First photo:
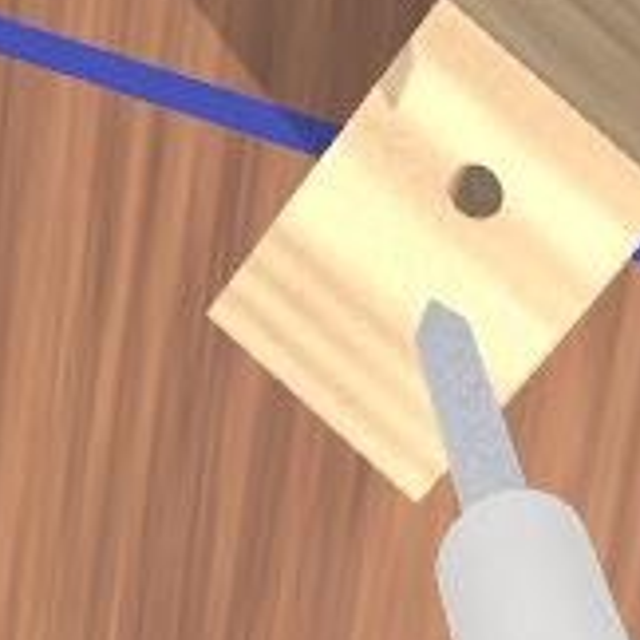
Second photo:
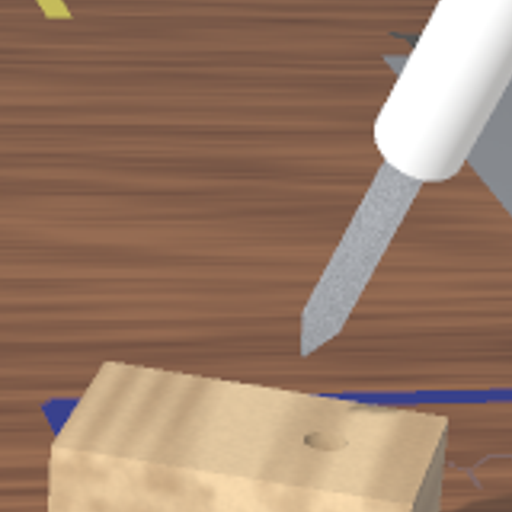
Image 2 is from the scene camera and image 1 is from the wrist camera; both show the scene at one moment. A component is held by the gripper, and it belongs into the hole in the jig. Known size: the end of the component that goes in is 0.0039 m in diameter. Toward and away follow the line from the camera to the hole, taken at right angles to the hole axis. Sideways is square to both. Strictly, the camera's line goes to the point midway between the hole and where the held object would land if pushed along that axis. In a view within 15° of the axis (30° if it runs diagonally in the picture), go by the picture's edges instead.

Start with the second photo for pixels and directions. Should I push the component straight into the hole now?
Not yet. Swing the component's back end 15° left and 30° away from the camera, pivoting on its tip. Move the component 2.8 mm right and 3.0 mm away from the camera. Then slide it straight in.
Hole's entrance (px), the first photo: [475, 191]
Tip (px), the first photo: [432, 302]
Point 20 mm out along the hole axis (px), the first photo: [345, 306]
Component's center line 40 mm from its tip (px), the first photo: [533, 623]
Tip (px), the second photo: [303, 353]
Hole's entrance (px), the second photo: [325, 441]
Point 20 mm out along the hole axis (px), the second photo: [341, 250]
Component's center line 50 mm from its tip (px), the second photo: [482, 28]
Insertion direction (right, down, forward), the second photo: [-0.16, 0.86, 0.49]
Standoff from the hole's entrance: 10.3 mm
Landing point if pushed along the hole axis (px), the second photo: [295, 451]
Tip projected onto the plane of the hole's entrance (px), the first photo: [493, 243]
